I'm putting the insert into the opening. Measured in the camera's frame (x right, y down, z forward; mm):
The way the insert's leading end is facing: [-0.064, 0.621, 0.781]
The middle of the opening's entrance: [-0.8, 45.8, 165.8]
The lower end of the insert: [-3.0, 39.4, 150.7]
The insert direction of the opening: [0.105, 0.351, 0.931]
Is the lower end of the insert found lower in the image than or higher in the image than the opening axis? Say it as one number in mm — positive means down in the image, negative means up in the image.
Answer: -1
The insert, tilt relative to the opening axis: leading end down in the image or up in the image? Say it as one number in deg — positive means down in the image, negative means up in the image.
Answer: 18
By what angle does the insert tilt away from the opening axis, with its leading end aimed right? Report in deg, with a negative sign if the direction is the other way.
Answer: -9
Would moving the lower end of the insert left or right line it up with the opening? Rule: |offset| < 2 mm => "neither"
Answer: neither
